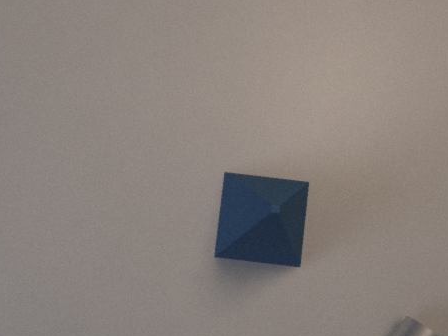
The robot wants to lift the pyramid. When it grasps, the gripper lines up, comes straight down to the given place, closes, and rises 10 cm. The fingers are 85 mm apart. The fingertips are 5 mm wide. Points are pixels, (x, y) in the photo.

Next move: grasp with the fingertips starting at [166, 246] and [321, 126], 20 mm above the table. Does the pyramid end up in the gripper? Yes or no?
No
